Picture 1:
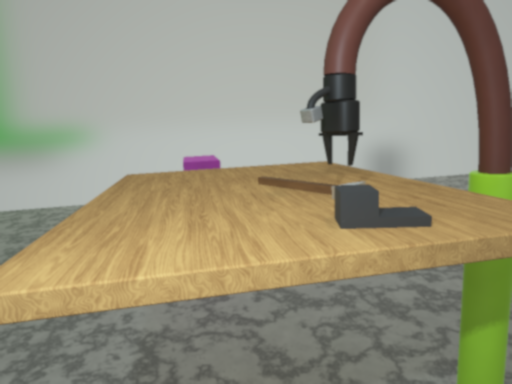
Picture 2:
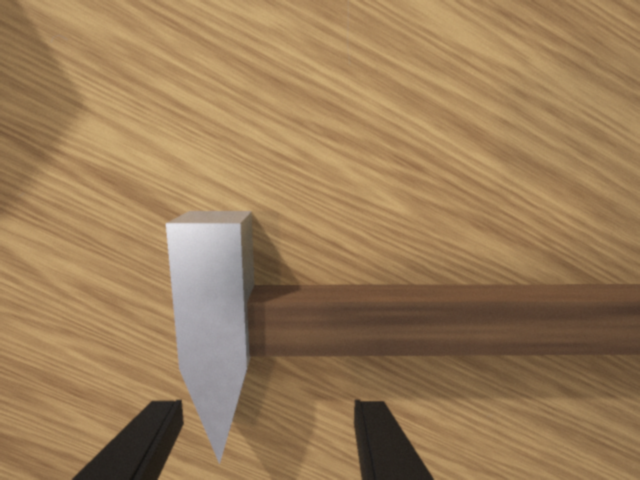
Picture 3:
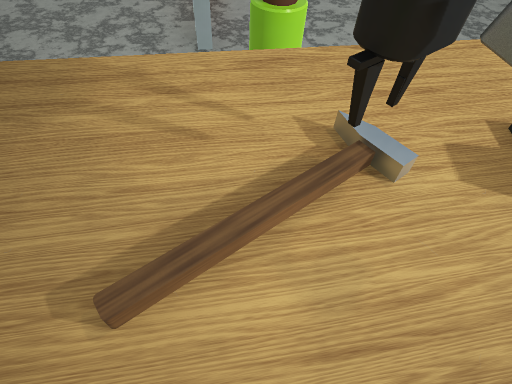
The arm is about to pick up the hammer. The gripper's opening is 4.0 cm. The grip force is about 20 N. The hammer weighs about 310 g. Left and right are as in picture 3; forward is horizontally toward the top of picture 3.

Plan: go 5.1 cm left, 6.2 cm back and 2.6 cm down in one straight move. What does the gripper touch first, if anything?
Nothing
